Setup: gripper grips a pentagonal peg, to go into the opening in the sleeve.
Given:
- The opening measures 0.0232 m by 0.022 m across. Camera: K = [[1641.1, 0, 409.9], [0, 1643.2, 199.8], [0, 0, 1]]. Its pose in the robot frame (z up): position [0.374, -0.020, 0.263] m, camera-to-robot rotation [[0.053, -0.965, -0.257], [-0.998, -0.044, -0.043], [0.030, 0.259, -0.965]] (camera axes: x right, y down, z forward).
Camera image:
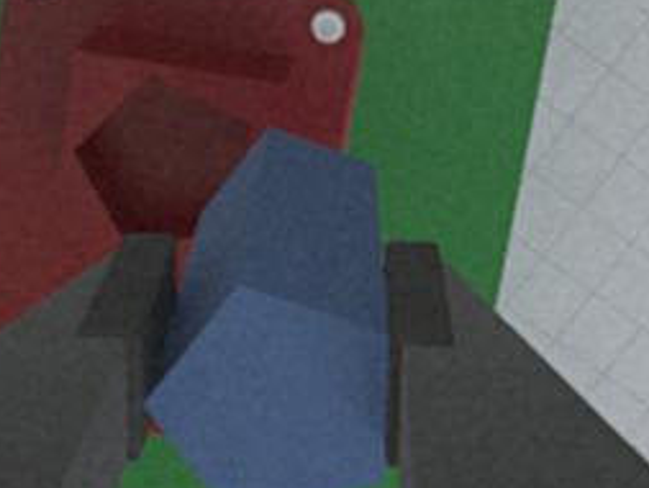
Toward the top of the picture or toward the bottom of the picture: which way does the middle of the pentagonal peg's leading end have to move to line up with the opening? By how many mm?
3.0 mm up
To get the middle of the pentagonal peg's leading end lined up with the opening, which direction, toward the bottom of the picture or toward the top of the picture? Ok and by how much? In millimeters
3.0 mm up
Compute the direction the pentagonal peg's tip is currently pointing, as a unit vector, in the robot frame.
[0.00, 0.01, -1.00]
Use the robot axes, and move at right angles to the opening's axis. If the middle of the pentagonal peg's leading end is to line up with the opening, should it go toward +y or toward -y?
+y
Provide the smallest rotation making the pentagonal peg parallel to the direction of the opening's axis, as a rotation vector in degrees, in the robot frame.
[-1, 0, 0]
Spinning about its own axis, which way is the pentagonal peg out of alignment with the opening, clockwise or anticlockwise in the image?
It's out anticlockwise.
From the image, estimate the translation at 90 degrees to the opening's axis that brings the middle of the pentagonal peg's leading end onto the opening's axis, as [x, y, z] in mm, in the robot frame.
[2.1, 17.1, 0.0]
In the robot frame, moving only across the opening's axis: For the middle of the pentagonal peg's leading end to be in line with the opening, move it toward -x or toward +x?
+x
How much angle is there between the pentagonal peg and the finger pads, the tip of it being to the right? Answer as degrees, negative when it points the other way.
-1
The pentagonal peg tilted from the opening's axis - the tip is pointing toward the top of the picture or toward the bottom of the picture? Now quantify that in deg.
0°
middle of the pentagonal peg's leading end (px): [296, 216]
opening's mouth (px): [167, 166]
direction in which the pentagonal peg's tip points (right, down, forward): [-0.04, -0.26, 0.96]
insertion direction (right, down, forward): [-0.03, -0.26, 0.97]
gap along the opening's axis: 13.5 mm
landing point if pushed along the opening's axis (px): [300, 187]
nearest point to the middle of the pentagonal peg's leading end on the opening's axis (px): [154, 193]
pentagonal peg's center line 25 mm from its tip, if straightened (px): [287, 279]
